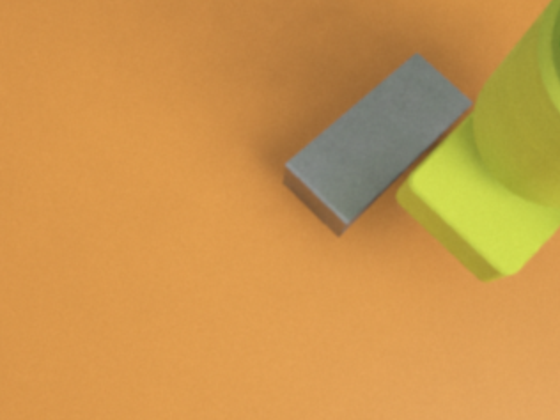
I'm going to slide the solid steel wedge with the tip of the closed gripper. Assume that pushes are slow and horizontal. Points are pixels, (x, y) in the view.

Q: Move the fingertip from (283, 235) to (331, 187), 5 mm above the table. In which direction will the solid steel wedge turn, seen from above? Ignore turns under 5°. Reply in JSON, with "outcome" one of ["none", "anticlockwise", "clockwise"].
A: {"outcome": "none"}
